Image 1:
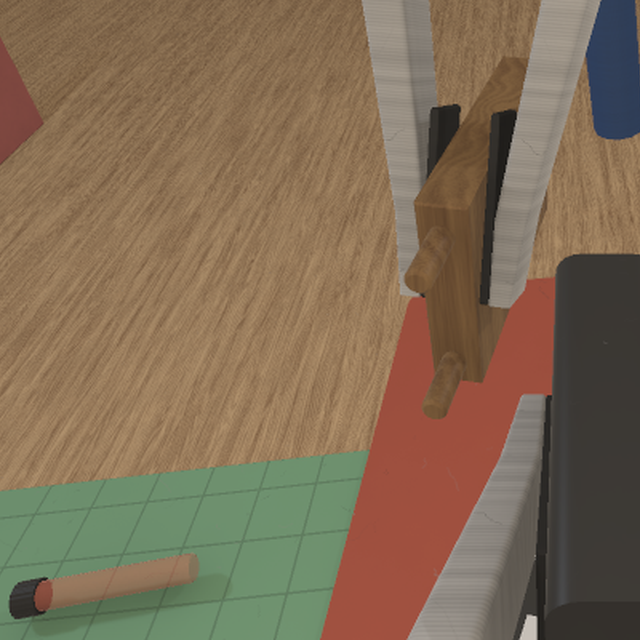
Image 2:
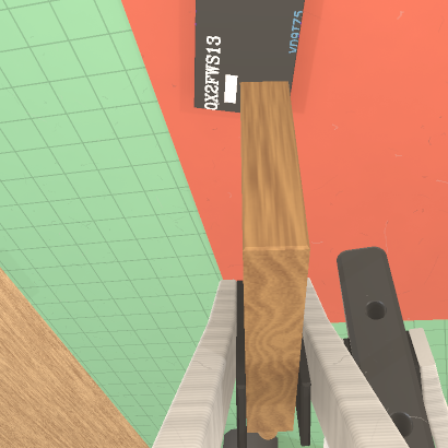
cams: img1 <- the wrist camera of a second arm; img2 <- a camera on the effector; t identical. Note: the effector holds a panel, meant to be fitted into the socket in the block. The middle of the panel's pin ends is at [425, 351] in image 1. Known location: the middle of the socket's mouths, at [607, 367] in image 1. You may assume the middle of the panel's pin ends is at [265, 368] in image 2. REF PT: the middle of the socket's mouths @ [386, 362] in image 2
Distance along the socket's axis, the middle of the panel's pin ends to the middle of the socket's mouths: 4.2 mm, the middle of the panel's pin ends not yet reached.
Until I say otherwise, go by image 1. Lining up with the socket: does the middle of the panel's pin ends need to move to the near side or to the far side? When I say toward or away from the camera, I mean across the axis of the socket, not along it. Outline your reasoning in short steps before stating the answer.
Image 1: tip at [425, 351], socket at [607, 367]
Image 2: tip at [265, 368], socket at [386, 362]
Let g be the gap along the axis, d the offset away from image 1's camera, and s the offset to the right in image 1
s ≈ -32.1 mm
In image 1 it looks 3.9 mm out along the axis: 0.73 g - 0.67 d - 0.1 s = 3.9
In image 2 it looks -1.9 mm out along the axis: 0.43 g + 0.88 d + 0.21 s = -1.9
Solving: g = 4.1 mm, d = 3.5 mm
Answer: Near side
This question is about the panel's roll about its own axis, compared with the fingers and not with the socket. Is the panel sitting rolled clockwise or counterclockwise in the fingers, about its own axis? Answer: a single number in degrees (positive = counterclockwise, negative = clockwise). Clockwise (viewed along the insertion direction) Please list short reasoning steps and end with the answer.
Across its tip, its midline runs from [412, 349] to [438, 353]
Square in the fingers, that would run from [412, 349] to [438, 353]
So it's rolled about 0°
Answer: 0
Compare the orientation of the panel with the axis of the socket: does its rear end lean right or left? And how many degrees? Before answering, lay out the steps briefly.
Tip at [425, 351]
30 mm back along its center line: [473, 249]
If it were straight, that would be at [447, 245]
The difference has a component of 26.3 px right
At about 4.83 px/mm, that's 26.3 / 4.83 = 5.4 mm
Its rear end leans asin(5.4 / 30) = 10° that way, so its tip points left
Answer: 10 deg right
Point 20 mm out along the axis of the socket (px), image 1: [604, 289]
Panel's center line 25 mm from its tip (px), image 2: [266, 316]
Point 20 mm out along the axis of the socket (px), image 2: [384, 323]
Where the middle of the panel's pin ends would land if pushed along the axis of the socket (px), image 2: [267, 375]
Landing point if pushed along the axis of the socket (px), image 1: [421, 369]
